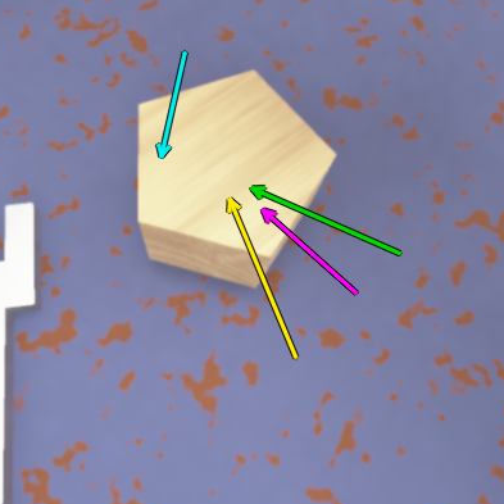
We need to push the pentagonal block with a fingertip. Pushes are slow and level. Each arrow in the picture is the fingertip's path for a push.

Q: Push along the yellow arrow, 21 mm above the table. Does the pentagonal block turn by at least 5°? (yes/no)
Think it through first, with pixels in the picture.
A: The push goes from (295, 356) to (230, 199).
In the picture, it goes mostly up.
The center of mass is at (224, 184).
The push's line passes through the center of mass.
Pushing up, through the center of mass, slides it with almost no turn.
Answer: no
